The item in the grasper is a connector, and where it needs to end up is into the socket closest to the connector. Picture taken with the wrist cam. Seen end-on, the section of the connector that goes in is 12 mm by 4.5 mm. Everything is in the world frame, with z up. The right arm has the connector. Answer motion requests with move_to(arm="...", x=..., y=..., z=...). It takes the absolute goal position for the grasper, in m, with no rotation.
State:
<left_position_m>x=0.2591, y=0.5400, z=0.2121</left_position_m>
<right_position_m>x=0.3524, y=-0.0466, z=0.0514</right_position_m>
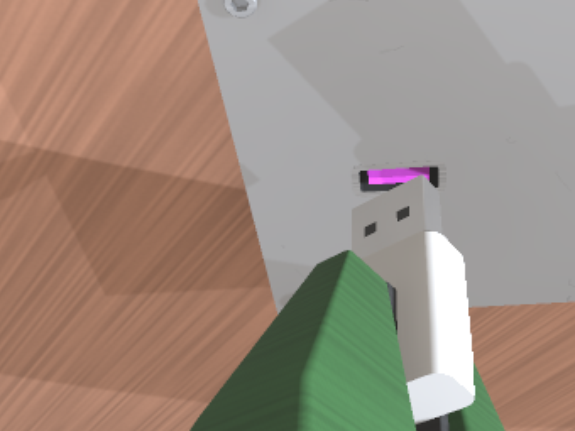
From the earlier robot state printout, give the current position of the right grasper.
x=0.3524, y=-0.0466, z=0.0514
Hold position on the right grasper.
move_to(arm="right", x=0.3524, y=-0.0466, z=0.0514)
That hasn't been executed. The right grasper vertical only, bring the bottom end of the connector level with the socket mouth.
move_to(arm="right", x=0.3524, y=-0.0466, z=0.0387)
